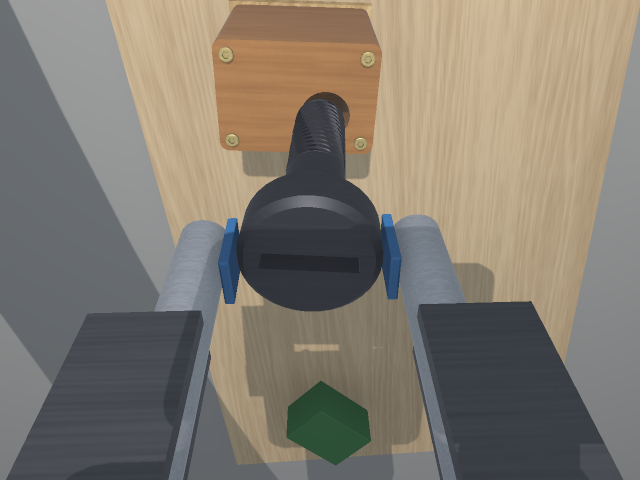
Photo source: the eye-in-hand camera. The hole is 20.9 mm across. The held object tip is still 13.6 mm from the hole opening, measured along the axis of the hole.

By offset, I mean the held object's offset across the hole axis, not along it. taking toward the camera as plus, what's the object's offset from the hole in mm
+3.3 mm

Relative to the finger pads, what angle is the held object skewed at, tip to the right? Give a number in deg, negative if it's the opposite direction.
+3

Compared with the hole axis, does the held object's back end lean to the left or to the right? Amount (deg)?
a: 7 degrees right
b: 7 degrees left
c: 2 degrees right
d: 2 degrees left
d

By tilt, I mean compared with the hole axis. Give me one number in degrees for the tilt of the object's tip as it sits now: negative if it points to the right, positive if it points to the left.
-2°

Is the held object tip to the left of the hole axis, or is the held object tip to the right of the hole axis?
Left

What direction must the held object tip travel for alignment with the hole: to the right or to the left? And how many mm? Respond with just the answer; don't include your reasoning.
2.2 mm right

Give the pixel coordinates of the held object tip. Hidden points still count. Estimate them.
(319,121)

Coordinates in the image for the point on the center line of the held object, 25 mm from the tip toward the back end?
(317,150)

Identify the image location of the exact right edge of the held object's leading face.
(342,121)

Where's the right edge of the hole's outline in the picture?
(349,115)

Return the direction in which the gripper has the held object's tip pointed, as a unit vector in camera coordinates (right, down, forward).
[0.03, -0.59, 0.81]

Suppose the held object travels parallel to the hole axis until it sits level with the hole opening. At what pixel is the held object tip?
(319,108)
